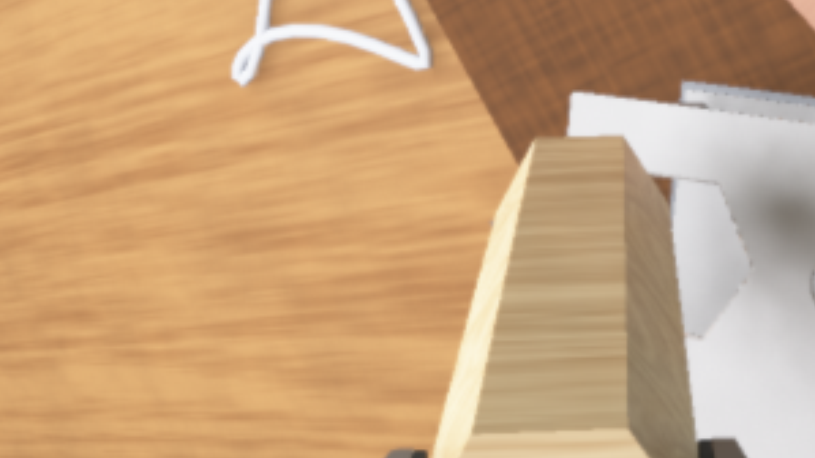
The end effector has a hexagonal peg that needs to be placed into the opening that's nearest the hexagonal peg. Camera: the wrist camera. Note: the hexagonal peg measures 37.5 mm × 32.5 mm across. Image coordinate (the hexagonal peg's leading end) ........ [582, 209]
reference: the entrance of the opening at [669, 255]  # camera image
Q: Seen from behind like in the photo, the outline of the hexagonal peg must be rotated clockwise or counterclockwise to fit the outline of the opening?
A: clockwise

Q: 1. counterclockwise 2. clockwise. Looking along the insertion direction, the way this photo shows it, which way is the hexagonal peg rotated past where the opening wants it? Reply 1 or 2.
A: 1

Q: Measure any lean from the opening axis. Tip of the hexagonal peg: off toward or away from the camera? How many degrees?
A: Away, 26°

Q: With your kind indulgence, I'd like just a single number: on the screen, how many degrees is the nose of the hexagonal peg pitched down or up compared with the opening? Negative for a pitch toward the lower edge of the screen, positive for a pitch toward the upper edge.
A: +18°

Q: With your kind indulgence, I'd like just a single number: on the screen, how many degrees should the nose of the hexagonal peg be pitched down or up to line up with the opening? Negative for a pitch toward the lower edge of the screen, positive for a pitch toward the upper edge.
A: -18°

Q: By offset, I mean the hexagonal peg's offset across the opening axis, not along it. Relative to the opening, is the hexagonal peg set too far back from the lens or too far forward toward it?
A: Too far forward toward the lens, 5.7 mm.

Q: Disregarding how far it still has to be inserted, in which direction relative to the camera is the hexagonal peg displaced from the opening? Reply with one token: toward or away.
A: toward
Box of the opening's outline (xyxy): [597, 174, 746, 335]
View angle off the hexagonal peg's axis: 17°
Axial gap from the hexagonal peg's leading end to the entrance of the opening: 46.2 mm
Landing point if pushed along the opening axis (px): [678, 193]
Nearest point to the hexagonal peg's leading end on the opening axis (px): [573, 278]
